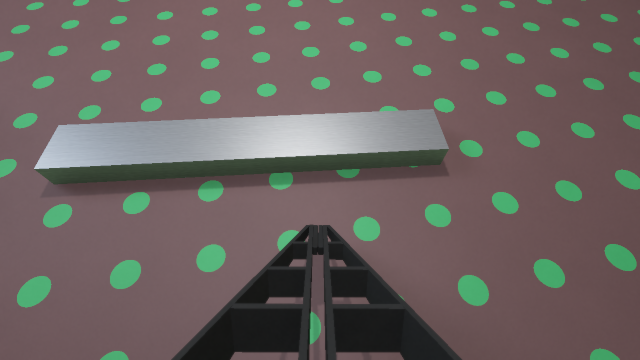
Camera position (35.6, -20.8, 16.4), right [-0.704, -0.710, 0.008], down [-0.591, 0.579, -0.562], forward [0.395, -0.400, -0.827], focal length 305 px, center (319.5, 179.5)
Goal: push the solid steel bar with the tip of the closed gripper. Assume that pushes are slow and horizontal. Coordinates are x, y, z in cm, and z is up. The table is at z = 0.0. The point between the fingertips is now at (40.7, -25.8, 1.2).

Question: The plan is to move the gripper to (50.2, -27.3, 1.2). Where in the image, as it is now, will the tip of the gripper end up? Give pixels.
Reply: (236, 124)

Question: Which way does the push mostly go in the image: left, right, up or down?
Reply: up

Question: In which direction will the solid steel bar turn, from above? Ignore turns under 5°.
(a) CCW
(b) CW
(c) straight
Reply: c

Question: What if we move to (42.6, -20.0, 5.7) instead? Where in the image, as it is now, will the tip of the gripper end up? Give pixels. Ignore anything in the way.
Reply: (171, 243)
